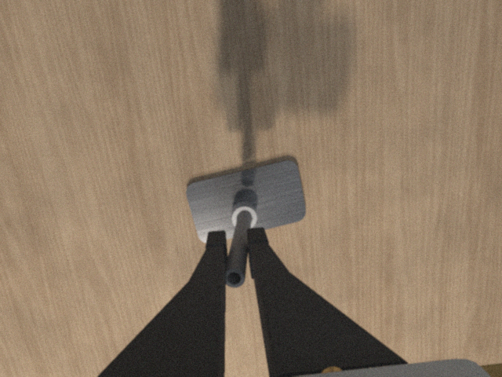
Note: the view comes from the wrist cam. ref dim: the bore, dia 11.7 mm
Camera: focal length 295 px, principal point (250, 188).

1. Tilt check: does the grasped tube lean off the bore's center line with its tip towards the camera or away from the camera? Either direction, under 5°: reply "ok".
ok
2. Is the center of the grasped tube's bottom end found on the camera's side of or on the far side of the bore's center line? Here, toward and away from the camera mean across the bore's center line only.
Camera's side
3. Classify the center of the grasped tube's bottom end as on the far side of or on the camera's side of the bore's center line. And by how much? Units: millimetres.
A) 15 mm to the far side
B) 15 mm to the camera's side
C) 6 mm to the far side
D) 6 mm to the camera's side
D
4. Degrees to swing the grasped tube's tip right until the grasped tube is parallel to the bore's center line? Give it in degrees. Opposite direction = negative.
-6.8
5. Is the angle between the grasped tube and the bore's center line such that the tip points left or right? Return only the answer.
Right
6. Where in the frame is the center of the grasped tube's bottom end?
(244, 216)
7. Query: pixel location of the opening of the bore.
(244, 218)
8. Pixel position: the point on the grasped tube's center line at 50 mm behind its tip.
(239, 250)
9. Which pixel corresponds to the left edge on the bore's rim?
(236, 219)
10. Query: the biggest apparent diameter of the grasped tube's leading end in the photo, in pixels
14 px
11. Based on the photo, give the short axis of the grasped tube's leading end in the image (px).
13 px
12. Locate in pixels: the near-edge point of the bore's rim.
(243, 211)
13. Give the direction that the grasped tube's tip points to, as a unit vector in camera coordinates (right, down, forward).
[0.04, -0.26, 0.97]
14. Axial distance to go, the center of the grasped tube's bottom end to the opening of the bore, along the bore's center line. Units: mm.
12 mm
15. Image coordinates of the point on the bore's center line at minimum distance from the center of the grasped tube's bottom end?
(245, 224)
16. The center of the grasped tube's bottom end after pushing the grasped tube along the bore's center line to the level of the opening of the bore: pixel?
(243, 211)
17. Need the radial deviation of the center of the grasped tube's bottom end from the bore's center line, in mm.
6 mm
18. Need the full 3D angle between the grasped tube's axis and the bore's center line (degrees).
6.8°
